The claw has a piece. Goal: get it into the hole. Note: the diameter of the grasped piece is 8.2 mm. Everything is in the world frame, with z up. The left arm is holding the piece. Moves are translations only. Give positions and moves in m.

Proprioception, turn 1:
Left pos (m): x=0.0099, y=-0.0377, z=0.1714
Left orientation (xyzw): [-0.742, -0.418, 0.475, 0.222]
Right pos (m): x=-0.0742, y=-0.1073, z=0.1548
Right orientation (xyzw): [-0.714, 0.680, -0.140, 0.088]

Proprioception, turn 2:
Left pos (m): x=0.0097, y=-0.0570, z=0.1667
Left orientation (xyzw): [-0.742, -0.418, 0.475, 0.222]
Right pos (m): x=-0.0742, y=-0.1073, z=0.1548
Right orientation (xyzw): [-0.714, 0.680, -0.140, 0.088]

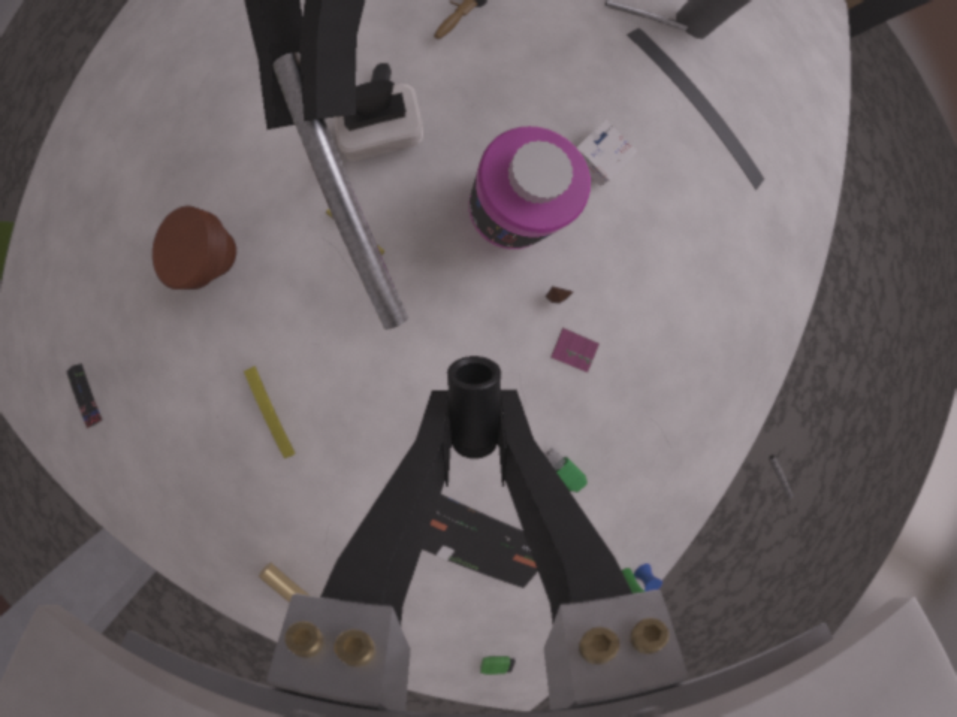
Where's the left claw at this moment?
x=0.0097, y=-0.0570, z=0.1667

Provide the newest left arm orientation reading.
[-0.742, -0.418, 0.475, 0.222]

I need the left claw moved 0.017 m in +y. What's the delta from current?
x=0.0000, y=0.0170, z=0.0000

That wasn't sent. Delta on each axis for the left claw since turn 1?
x=-0.0002, y=-0.0193, z=-0.0047
